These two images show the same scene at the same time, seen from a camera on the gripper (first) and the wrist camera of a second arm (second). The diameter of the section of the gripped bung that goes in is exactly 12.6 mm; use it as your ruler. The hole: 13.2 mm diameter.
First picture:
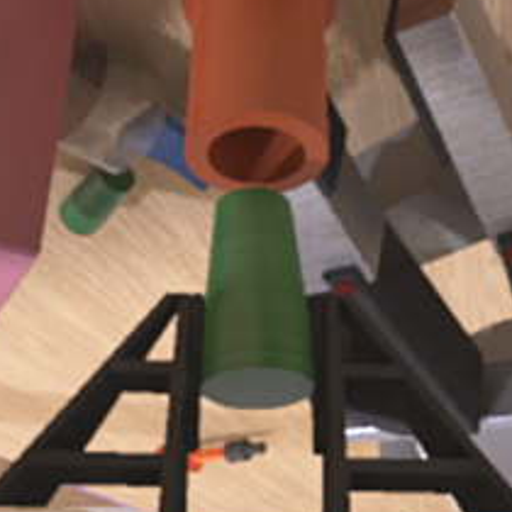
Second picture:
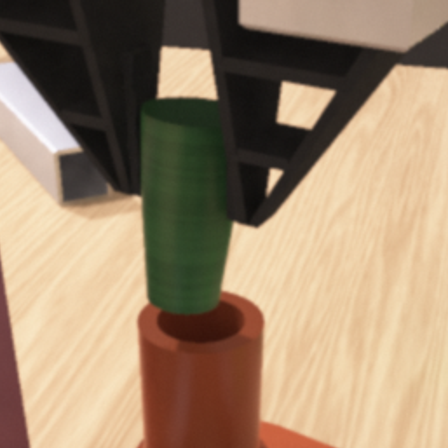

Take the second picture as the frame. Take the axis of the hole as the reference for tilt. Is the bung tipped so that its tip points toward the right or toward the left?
Its tip points toward the left.
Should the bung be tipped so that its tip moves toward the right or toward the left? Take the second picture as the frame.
Its tip should move toward the right.
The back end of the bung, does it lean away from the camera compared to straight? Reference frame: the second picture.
Yes
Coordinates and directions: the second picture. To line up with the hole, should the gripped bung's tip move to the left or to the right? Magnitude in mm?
2.5 mm right
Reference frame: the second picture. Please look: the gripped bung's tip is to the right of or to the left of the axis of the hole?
left
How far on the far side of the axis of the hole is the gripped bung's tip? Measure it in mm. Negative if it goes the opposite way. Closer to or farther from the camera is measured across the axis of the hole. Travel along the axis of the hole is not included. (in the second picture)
-3.3
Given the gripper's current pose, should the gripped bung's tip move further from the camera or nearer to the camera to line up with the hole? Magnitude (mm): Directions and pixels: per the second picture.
3.3 mm further
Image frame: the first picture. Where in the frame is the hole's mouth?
x=256, y=156
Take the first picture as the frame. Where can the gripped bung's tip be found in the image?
x=253, y=210
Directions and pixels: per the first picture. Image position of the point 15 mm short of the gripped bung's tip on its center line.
x=255, y=309
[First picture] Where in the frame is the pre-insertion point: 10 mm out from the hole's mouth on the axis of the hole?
x=254, y=222
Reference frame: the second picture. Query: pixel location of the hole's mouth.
x=200, y=319
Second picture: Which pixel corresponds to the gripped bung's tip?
x=183, y=296
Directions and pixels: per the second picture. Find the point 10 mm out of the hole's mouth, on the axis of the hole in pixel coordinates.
x=200, y=258
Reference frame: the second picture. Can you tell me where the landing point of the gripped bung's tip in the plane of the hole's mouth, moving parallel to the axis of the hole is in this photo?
x=183, y=331
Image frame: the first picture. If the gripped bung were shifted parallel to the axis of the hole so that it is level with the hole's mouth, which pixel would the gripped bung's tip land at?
x=253, y=174
